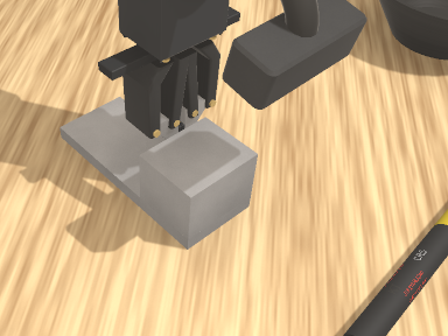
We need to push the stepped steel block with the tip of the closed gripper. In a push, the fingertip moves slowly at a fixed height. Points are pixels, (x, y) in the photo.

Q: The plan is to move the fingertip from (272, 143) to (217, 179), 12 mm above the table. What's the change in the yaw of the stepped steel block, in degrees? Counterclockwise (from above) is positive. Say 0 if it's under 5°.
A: -18
